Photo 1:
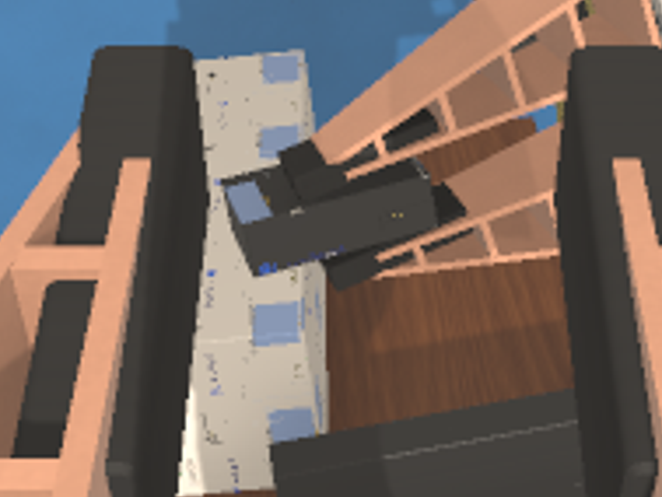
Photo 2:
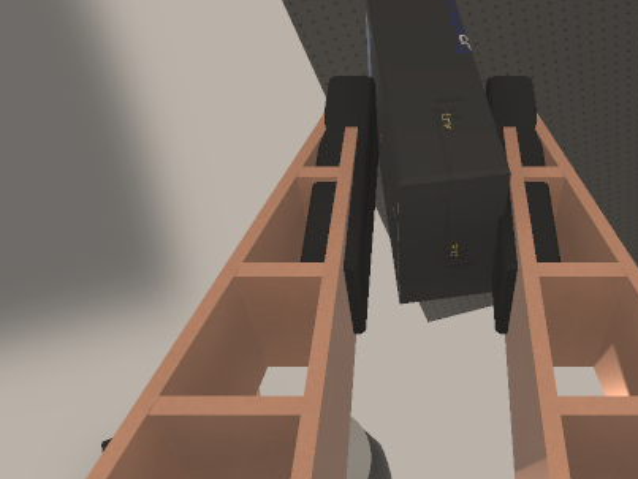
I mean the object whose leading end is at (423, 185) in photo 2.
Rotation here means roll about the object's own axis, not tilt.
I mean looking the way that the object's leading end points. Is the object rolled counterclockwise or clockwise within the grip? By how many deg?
counterclockwise, 9 degrees
